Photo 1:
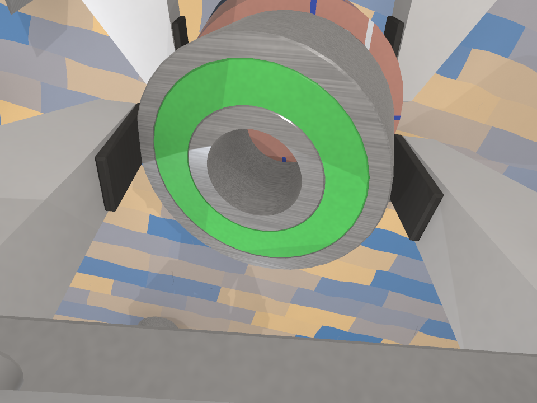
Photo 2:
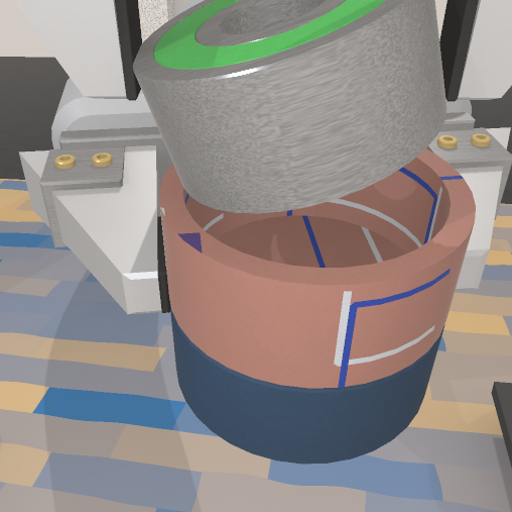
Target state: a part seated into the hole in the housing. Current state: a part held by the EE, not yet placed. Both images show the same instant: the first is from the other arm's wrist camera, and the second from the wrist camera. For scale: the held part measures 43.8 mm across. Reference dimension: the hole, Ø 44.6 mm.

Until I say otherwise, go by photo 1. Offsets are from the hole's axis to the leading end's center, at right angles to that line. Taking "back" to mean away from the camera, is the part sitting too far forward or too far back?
too far forward
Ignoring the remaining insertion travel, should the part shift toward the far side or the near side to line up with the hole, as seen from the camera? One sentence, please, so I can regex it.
It should shift toward the far side.
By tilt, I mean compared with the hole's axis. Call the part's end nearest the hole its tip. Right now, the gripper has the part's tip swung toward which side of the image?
Right
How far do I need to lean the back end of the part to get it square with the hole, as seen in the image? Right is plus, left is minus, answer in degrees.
17°
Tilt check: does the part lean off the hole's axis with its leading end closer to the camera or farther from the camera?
Farther
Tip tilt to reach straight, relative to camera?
5° toward the camera.
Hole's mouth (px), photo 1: (288, 120)
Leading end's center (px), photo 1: (283, 127)
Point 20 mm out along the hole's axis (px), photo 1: (294, 166)
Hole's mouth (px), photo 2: (314, 187)
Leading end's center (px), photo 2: (306, 133)
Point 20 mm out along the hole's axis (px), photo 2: (324, 69)
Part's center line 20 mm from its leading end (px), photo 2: (273, 9)
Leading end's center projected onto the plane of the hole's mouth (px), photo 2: (303, 180)
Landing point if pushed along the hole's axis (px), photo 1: (282, 110)
